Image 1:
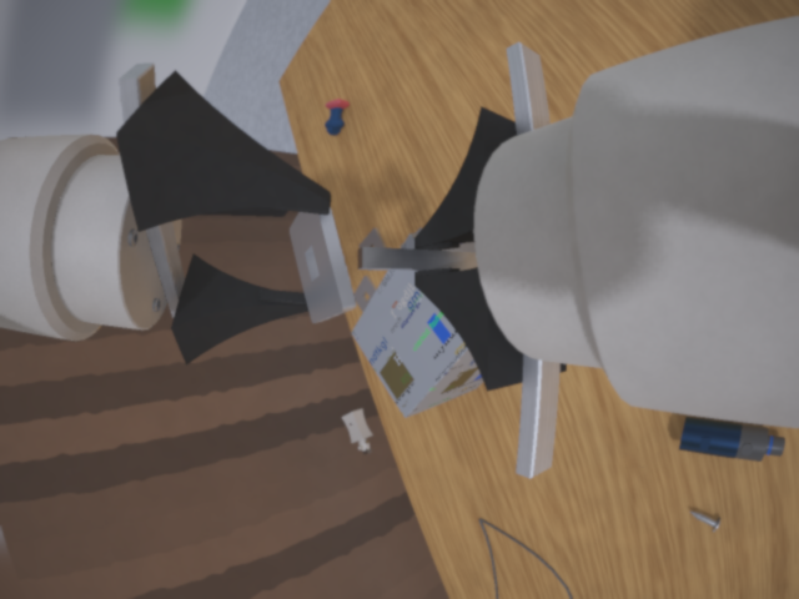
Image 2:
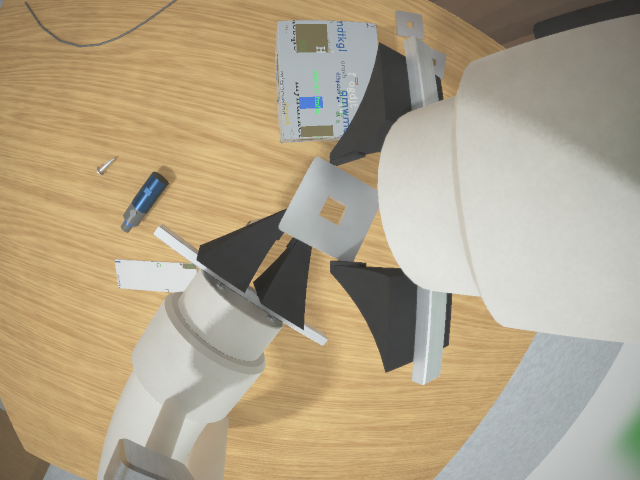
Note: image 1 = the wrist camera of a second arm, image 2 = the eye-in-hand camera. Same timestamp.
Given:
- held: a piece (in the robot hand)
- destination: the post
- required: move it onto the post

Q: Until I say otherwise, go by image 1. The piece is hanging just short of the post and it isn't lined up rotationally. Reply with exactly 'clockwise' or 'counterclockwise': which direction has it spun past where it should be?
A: counterclockwise
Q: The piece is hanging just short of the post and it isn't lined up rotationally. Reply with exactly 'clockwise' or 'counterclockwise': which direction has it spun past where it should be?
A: counterclockwise
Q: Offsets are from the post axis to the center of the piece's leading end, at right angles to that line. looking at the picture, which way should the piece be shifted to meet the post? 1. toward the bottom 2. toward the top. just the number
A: 2
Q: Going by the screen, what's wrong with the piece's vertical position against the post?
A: It's low
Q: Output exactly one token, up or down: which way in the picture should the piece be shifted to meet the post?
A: up
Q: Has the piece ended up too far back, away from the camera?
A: Yes
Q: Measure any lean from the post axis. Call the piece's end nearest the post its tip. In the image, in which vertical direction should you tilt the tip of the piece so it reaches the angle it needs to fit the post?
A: Down
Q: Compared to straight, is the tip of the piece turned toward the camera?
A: No
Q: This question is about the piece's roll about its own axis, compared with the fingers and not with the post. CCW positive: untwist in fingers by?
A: +27°
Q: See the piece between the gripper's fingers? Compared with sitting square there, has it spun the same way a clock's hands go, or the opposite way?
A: It has spun the same way as a clock's hands, by 27°.
